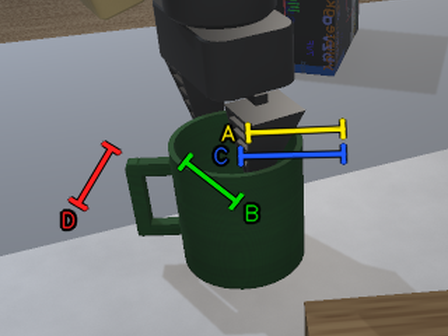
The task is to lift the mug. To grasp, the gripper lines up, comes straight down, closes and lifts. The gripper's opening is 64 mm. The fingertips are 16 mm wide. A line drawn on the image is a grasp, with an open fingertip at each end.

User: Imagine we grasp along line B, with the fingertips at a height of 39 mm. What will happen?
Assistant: It's held firmly, and lifts cleanly.
